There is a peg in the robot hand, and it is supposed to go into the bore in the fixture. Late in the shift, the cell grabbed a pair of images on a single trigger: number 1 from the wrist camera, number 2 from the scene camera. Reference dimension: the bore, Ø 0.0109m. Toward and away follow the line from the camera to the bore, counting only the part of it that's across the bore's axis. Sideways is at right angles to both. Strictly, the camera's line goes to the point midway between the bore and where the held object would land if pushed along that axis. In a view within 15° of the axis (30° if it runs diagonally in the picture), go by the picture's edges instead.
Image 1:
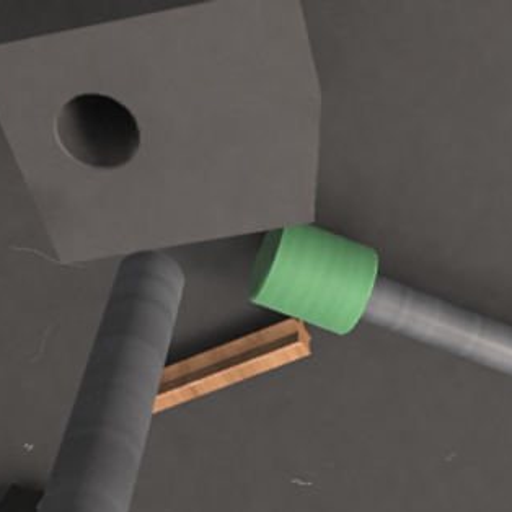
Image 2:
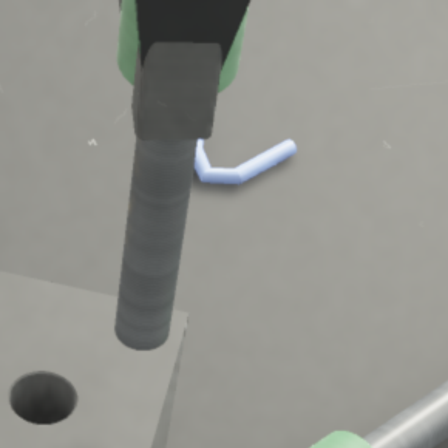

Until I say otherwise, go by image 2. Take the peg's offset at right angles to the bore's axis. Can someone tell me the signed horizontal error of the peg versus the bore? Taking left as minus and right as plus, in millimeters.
+15 mm

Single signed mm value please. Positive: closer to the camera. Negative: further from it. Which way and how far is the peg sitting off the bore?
-3
